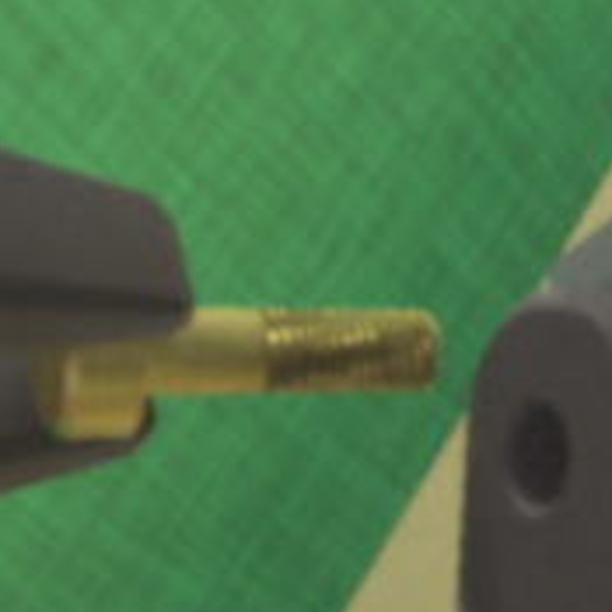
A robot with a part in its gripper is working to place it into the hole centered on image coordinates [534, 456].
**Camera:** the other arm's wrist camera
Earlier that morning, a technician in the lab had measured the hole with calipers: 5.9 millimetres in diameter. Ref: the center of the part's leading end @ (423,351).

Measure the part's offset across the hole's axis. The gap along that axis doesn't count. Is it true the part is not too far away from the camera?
No
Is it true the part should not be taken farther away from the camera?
Yes
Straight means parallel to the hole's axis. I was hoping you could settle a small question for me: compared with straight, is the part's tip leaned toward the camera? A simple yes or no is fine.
Yes
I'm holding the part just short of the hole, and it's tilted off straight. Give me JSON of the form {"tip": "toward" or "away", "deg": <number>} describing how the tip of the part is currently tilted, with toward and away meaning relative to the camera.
{"tip": "toward", "deg": 6.0}
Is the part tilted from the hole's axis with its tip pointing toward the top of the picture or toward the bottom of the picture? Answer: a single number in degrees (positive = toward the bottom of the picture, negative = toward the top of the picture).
-4.6
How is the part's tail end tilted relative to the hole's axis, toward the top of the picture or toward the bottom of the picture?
Down
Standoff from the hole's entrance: 1.2 mm
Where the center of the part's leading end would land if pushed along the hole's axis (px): (440,353)
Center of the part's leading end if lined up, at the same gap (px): (517,455)
